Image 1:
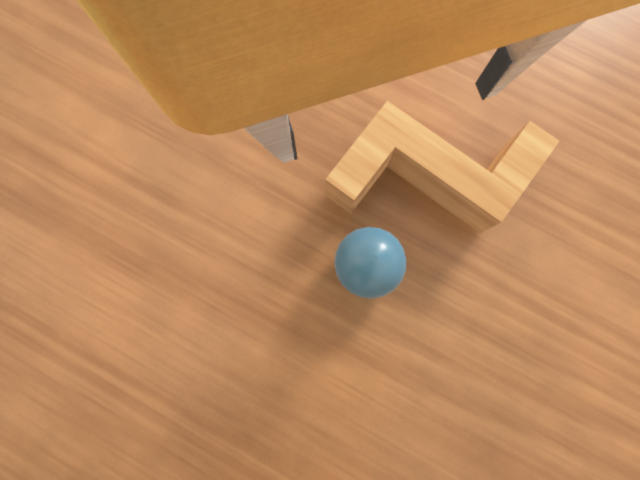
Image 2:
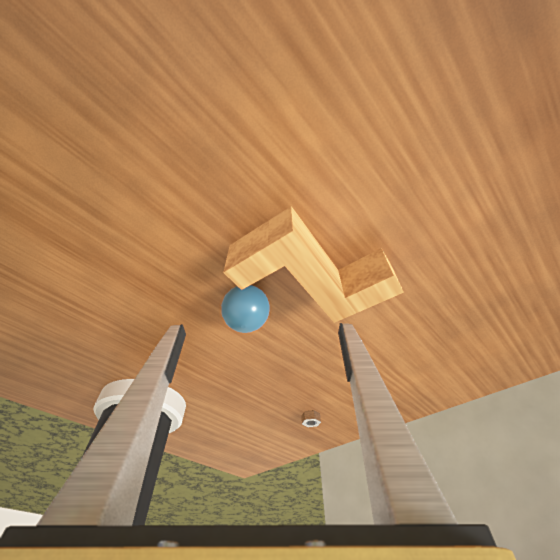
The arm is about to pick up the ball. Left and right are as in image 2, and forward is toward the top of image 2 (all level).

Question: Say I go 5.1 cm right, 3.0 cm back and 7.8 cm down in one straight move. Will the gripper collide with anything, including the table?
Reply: Yes
